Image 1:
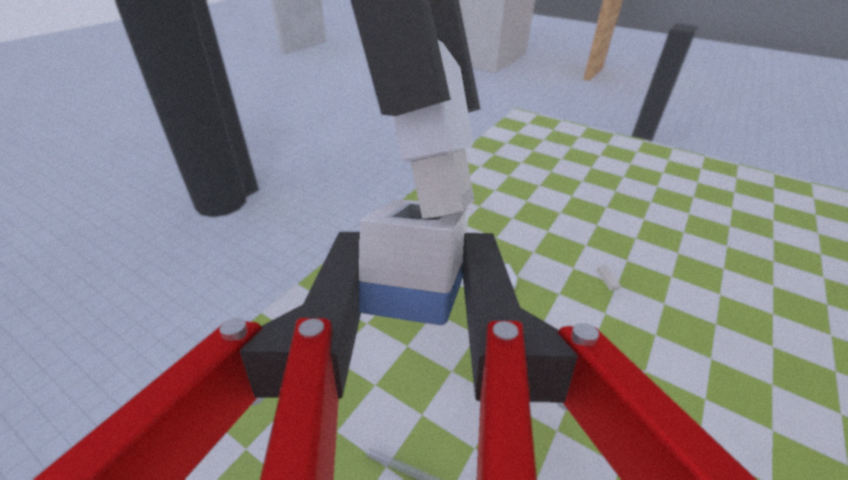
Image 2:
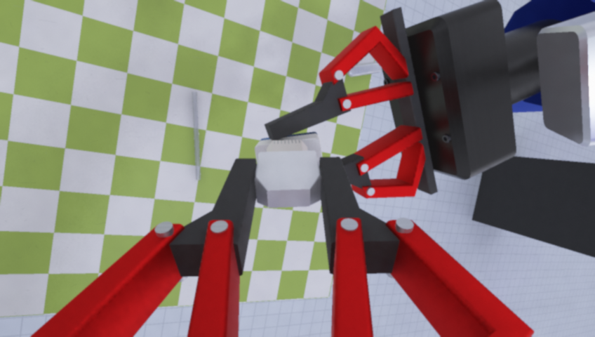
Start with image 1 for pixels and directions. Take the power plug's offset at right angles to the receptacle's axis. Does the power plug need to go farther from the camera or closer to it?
Farther from the camera, by 1 mm.
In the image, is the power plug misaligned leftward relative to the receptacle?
No
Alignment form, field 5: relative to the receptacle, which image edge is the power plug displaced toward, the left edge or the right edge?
Right edge
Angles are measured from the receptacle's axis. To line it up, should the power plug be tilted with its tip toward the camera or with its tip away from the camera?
Tilt it 2° with its tip away from the camera.
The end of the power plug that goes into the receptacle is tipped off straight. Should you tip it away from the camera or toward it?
away
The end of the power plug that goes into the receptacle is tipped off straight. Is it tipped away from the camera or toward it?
toward
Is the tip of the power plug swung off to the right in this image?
Yes.
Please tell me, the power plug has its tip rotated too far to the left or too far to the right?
Too far to the right.
